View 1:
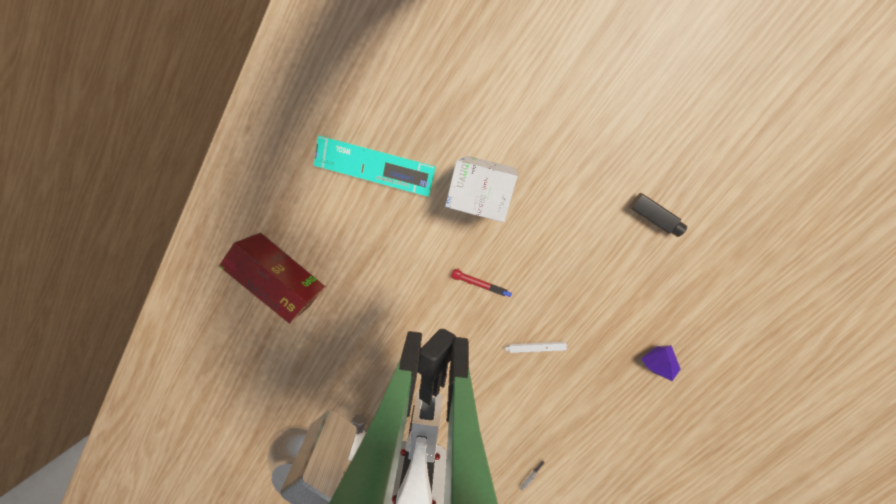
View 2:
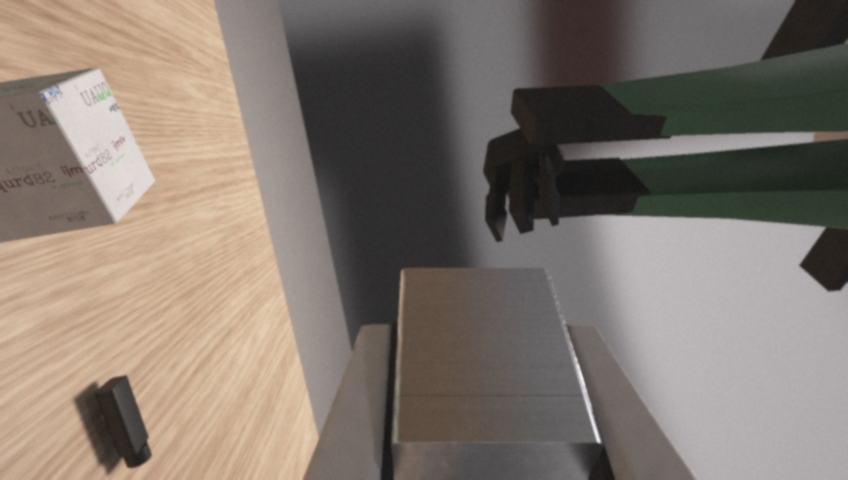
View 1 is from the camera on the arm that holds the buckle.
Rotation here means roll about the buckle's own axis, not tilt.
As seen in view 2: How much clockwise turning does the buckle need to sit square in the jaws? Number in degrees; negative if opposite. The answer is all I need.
28.6

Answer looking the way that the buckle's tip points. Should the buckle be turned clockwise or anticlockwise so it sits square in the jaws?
anticlockwise

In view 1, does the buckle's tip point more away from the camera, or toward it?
away

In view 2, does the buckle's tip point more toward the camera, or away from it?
toward

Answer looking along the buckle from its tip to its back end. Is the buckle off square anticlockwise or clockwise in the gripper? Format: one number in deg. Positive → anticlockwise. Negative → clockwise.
28.6

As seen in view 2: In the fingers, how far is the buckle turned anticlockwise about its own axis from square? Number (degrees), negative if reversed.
28.6
